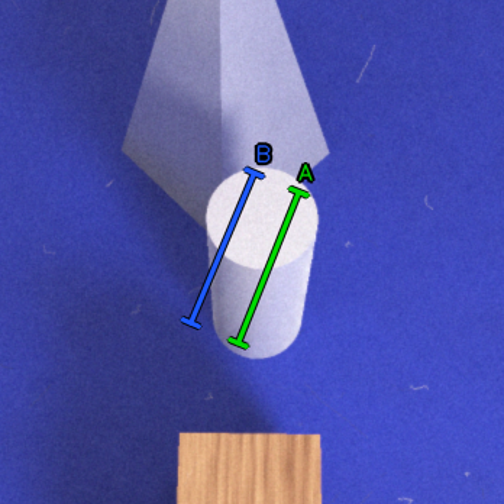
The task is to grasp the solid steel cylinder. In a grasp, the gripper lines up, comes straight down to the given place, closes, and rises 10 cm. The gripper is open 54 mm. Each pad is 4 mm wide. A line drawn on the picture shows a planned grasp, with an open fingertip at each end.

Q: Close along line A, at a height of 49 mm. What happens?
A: It's held firmly, and lifts cleanly.
